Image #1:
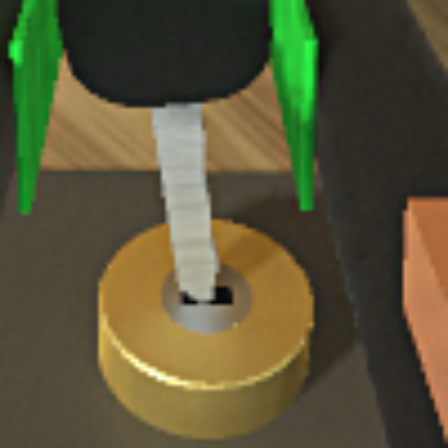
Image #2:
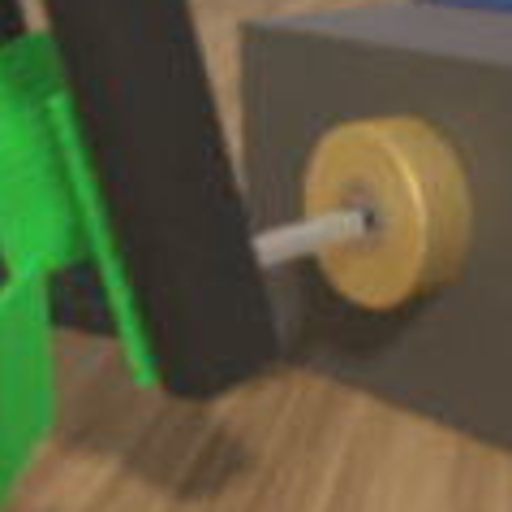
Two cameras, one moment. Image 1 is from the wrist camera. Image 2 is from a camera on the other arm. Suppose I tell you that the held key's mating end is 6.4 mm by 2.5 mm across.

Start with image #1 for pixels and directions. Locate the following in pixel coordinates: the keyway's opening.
(206, 295)

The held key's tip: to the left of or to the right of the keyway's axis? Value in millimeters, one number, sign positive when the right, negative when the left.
-0.2

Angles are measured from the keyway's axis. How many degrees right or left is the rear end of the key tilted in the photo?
8° left.

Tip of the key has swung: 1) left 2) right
2

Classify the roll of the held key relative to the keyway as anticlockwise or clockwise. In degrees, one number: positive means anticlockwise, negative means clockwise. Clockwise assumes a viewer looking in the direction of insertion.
0

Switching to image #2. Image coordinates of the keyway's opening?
(360, 217)

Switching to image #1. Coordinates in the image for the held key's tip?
(205, 294)

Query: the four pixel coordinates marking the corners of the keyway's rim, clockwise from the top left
(180, 286), (231, 287), (232, 305), (180, 304)

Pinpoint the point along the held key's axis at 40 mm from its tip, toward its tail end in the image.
(170, 55)

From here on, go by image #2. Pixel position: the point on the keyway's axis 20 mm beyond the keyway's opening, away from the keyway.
(257, 240)

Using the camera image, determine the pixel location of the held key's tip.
(359, 218)

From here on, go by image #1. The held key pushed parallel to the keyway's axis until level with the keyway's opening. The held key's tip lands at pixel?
(205, 295)

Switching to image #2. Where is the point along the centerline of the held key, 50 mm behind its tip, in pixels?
(109, 298)

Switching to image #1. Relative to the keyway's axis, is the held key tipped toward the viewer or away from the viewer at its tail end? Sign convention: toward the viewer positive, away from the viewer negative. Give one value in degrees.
0

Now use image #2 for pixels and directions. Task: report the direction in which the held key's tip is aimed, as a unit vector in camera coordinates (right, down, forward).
[0.64, -0.21, 0.74]

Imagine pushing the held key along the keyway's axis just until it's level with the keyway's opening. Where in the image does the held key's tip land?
(361, 217)

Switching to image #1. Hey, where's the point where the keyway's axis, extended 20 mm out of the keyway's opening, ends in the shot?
(213, 185)

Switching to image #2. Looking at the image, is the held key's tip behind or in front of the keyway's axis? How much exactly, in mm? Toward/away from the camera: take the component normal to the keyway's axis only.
in front, 0.1 mm

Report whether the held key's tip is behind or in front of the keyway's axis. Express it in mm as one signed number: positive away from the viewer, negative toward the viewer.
-0.1
